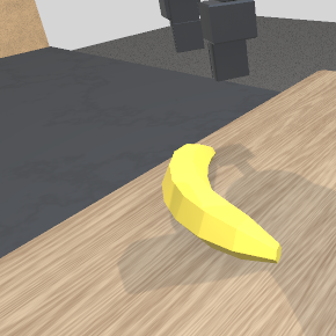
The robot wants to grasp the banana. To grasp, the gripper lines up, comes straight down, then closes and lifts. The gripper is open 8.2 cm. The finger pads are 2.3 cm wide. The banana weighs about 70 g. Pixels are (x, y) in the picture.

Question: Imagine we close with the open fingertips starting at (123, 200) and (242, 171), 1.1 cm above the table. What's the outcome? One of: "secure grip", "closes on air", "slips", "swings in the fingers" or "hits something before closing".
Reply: secure grip
